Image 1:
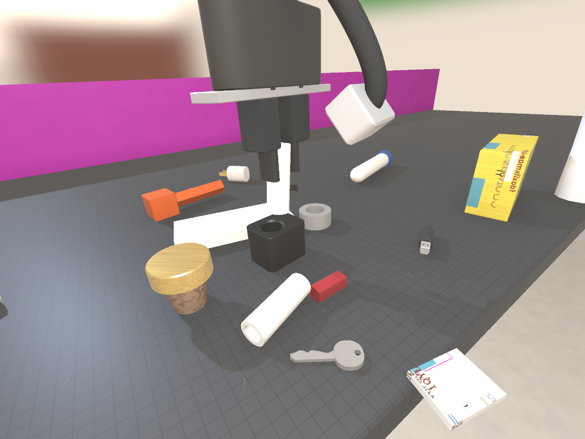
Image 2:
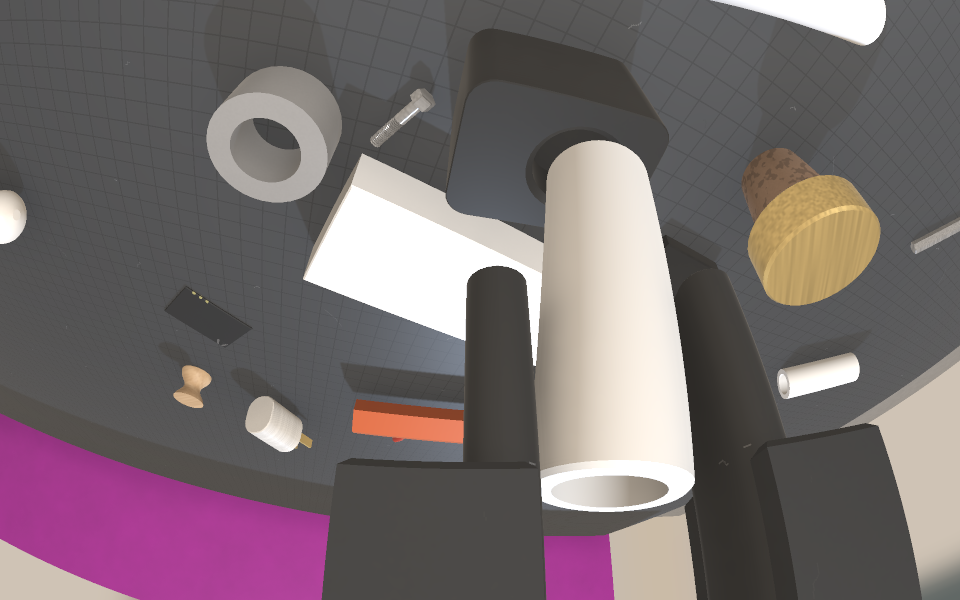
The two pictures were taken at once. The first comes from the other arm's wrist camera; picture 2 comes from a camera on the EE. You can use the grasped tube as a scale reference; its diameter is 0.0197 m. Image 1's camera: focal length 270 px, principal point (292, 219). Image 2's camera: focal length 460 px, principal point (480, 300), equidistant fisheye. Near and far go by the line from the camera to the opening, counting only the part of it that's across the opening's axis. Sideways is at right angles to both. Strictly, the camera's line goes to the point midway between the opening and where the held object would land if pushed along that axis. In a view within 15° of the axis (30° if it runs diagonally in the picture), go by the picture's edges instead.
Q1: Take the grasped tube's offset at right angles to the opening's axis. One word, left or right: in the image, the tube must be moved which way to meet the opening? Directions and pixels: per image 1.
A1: left
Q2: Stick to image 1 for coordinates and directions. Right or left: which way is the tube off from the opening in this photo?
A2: It's off to the right.
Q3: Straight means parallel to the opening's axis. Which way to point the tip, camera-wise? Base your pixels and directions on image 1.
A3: Away from the camera.
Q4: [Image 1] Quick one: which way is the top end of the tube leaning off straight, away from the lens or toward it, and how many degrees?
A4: Away from the lens, 6°
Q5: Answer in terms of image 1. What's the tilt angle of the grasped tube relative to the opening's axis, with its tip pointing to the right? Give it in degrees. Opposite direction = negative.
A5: -5
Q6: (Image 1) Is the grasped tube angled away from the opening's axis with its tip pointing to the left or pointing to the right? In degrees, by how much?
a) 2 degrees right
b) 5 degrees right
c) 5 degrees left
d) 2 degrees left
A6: c
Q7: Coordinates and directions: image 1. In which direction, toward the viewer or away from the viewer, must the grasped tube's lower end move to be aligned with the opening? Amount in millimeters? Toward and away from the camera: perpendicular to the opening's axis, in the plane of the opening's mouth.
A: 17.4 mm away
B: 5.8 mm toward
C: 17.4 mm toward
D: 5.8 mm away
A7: D
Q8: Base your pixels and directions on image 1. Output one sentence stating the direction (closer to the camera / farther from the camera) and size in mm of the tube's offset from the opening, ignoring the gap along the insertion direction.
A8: The tube is 5.8 mm closer to the camera.
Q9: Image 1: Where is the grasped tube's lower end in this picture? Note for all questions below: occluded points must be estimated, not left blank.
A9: (278, 211)
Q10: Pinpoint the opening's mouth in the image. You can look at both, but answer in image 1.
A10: (271, 225)
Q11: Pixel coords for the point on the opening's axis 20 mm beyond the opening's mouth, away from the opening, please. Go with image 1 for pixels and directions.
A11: (269, 205)
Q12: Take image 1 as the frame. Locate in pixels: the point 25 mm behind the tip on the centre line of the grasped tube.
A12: (278, 183)
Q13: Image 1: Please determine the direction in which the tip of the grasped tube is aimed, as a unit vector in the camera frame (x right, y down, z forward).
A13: [-0.03, 0.94, 0.35]
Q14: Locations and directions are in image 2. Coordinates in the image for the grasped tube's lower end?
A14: (597, 184)
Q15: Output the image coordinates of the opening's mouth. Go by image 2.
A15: (577, 171)
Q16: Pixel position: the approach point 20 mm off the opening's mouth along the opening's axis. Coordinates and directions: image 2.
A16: (593, 229)
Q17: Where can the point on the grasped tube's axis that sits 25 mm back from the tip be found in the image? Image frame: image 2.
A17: (605, 280)
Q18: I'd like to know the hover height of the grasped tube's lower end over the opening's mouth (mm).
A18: 16.9
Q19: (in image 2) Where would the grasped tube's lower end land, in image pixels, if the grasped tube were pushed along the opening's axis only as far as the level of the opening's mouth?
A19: (582, 138)
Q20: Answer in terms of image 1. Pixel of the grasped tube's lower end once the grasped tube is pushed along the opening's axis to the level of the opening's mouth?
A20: (279, 227)
